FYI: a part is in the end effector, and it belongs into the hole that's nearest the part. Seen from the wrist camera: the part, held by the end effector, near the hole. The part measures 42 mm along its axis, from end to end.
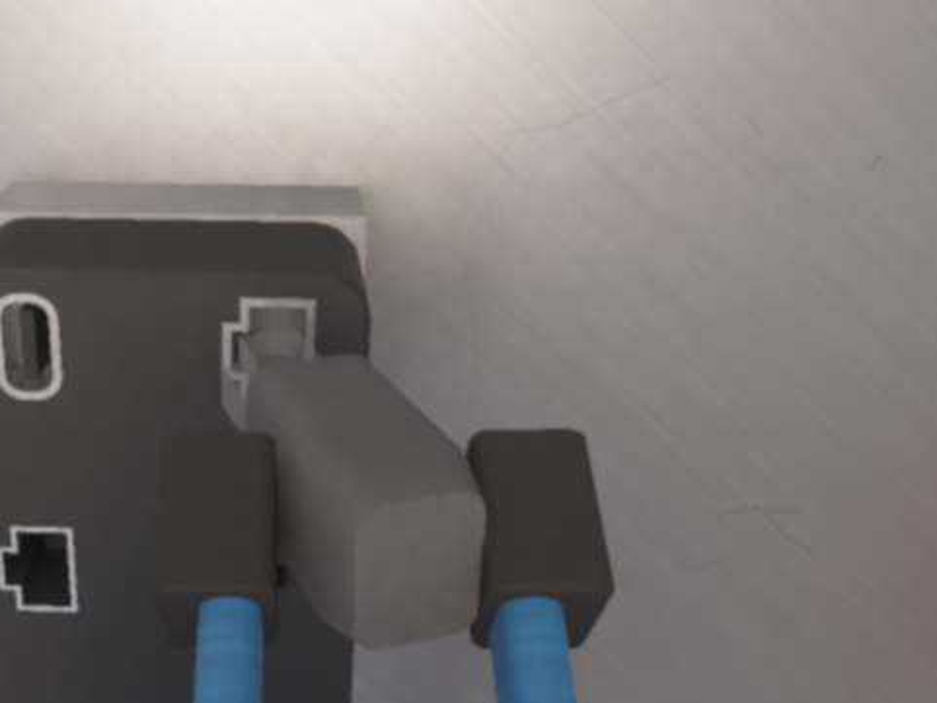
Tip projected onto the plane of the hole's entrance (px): (269, 346)
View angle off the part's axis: 28 degrees

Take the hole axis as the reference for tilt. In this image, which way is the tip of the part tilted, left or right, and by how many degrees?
Left, 18 degrees

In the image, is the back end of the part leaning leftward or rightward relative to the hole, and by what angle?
Rightward, 18°
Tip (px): (267, 378)

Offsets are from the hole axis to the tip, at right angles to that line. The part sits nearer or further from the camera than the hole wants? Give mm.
Nearer, 0.8 mm.

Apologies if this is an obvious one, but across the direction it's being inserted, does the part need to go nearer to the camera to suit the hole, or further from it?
further

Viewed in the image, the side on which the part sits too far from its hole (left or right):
Left

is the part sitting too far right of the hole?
no
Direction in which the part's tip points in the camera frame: [-0.27, -0.36, 0.89]
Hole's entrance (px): (276, 352)

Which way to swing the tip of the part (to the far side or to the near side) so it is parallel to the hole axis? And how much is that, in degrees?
Near side, 1 degree
